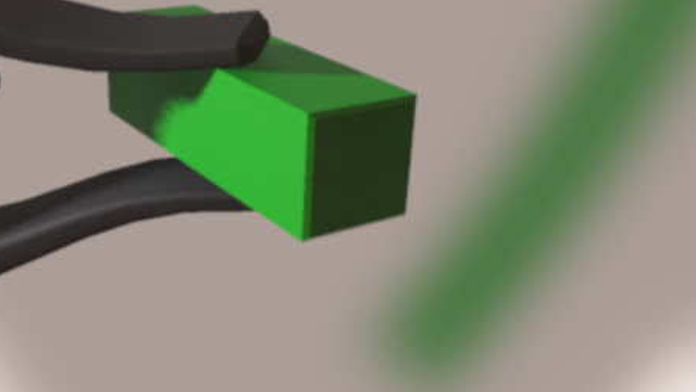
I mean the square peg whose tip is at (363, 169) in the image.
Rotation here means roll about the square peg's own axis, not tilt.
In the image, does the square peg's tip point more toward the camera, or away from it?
toward

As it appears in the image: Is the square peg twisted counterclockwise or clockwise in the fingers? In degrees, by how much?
clockwise, 13°
